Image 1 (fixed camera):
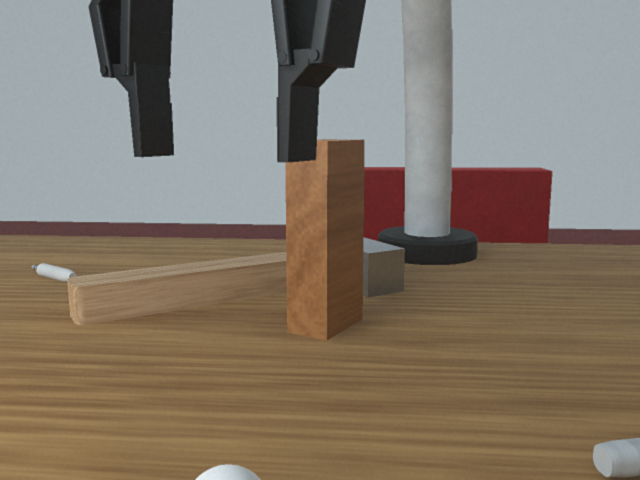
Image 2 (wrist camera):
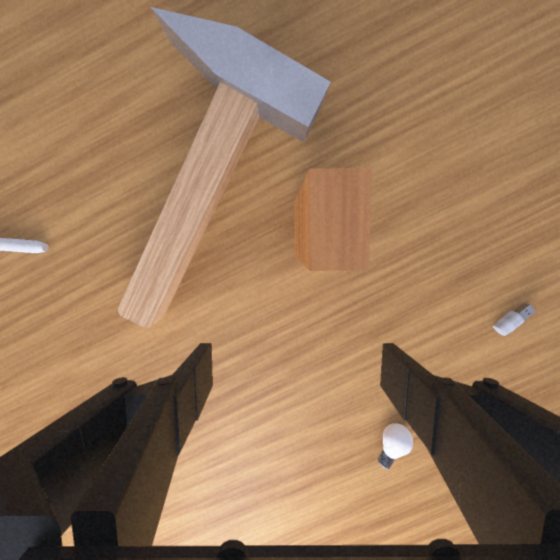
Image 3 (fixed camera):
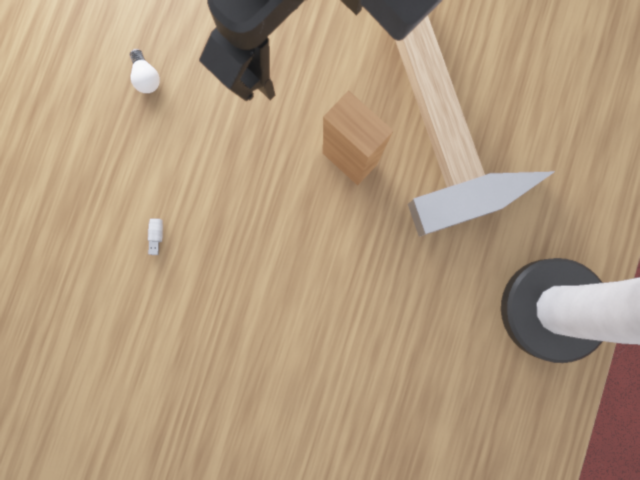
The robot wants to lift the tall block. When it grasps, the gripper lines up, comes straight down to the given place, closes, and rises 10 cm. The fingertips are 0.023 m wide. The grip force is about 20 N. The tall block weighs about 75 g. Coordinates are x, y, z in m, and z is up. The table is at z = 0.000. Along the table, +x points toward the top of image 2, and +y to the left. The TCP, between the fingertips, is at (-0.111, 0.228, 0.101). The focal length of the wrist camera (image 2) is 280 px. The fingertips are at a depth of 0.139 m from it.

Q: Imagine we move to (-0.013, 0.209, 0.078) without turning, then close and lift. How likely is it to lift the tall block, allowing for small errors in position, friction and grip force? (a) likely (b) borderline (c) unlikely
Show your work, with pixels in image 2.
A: Open fingertips: (250, 169) and (409, 170)
Their height above the table: 0.078 m
Way in: clear.
The fingers overlap it by 0.031 m from their tips.
Width at the pads: 0.025 m
Once gripped, the pads press on it head-on.
Weight: about 75 g
Center of mass: (320, 225), 0.021 m horizontally from the middle of where it's gripped
The pads can hold that.
Answer: a
